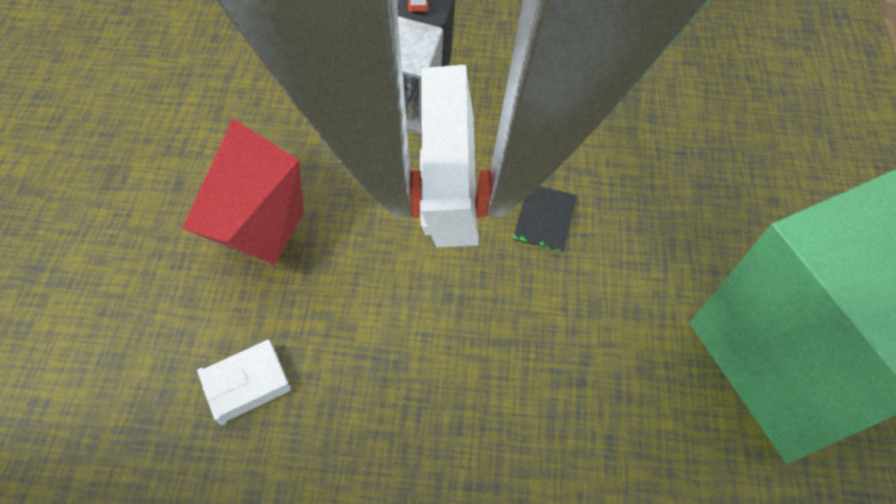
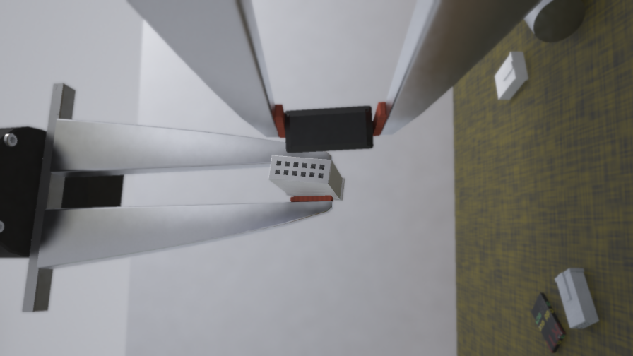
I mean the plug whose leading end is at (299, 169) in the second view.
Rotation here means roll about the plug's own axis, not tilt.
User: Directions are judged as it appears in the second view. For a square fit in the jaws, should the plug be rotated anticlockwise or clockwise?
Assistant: anticlockwise
